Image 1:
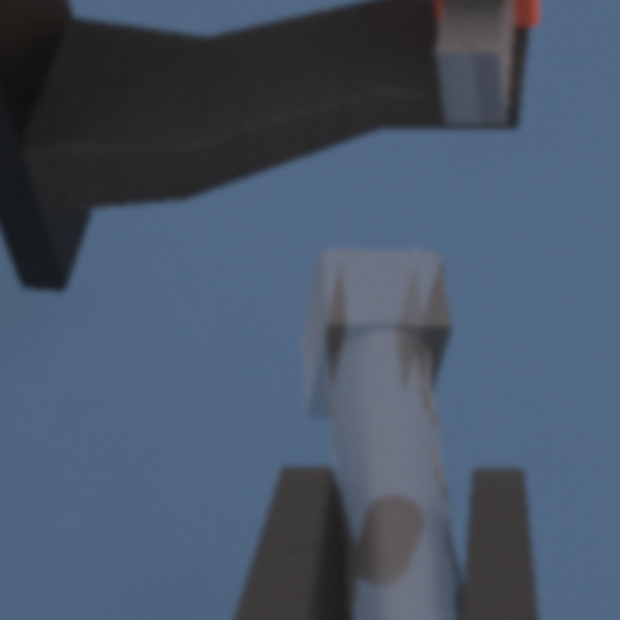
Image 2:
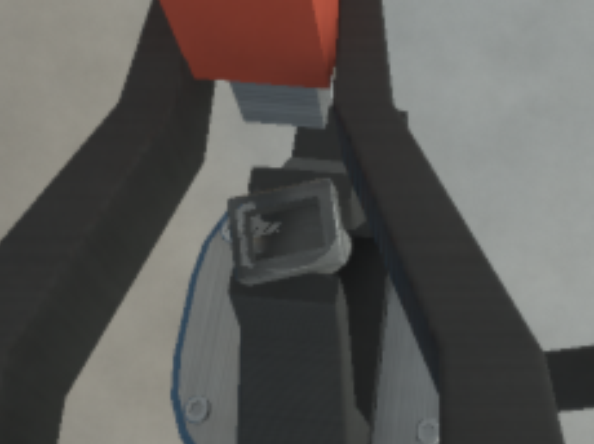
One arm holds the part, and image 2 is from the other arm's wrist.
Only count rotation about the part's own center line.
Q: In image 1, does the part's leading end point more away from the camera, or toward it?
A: Away

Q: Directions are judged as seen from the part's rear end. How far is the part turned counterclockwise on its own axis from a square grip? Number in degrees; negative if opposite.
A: -17

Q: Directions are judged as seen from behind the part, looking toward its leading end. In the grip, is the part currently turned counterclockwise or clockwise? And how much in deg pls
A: Clockwise, 17°
